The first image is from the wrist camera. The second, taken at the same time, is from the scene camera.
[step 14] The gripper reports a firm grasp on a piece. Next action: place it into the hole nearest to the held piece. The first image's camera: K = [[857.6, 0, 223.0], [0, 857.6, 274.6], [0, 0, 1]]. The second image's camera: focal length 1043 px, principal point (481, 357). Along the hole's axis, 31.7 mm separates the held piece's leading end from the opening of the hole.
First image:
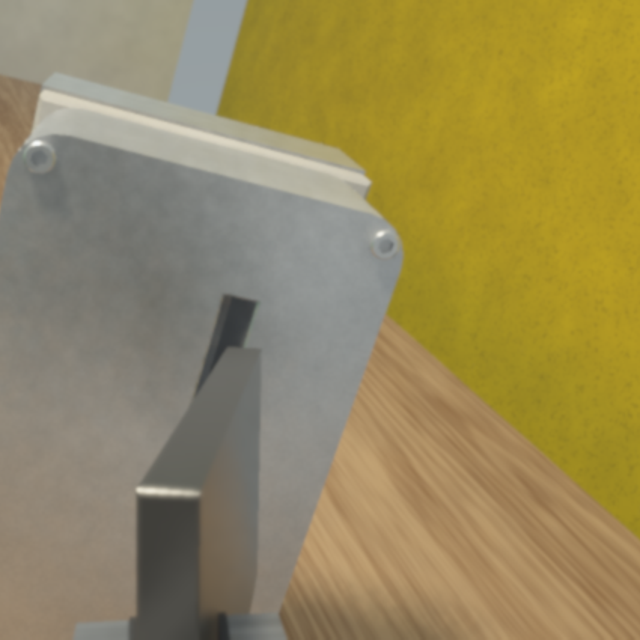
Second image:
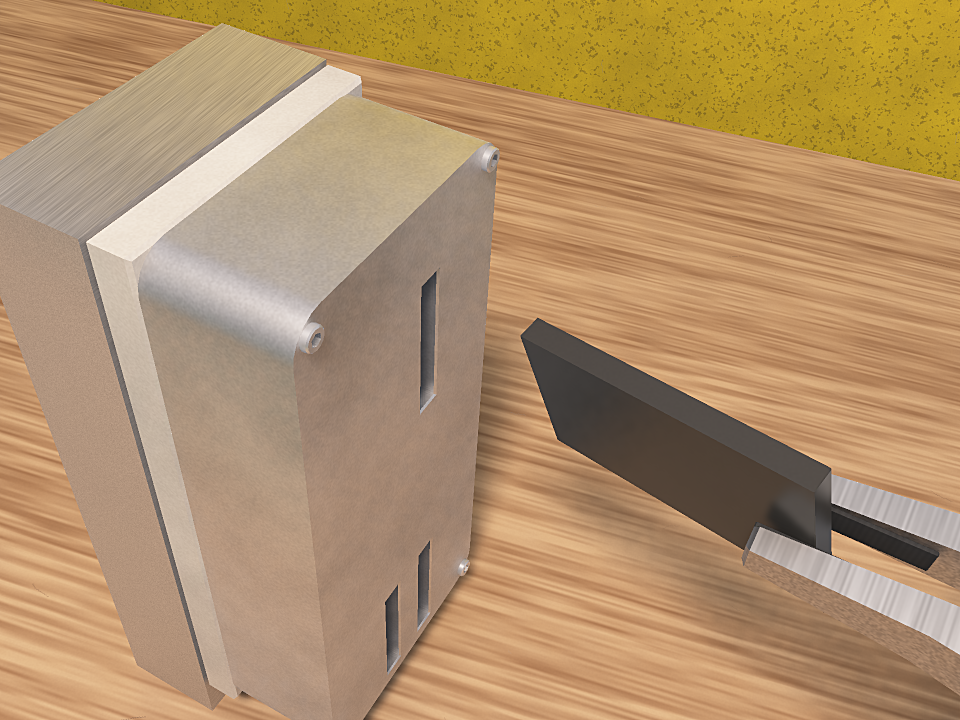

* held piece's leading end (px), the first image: (242, 461)
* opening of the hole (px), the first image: (213, 390)
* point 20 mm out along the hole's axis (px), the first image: (221, 435)
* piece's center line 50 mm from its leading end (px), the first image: (202, 587)
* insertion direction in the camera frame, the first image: [-0.09, -0.32, 0.94]
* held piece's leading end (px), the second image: (547, 381)
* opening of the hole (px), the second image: (429, 344)
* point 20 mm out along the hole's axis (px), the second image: (499, 374)
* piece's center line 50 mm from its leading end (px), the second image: (723, 479)
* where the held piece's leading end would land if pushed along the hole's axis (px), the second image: (434, 333)
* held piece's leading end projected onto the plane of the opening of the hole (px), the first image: (227, 385)

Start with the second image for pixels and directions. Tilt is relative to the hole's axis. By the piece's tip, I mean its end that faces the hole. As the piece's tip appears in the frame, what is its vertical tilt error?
Tip tilted up

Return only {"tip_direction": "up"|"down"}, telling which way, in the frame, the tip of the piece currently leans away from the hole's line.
{"tip_direction": "up"}

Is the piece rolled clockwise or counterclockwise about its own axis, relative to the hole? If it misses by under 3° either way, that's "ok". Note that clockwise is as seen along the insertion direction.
counterclockwise

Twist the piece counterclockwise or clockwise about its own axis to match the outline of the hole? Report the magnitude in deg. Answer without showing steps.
clockwise, 15.1°

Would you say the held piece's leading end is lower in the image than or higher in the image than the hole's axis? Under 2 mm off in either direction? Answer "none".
higher

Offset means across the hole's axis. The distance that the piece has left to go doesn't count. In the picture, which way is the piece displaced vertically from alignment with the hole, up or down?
Up

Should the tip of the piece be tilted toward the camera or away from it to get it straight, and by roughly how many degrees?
Toward the camera, 16.7°

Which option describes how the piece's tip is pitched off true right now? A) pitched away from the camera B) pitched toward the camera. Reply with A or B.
A

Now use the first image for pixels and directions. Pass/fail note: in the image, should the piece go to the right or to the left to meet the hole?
To the left

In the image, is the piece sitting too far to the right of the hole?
Yes

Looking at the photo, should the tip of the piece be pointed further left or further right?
It should be pointed further left.
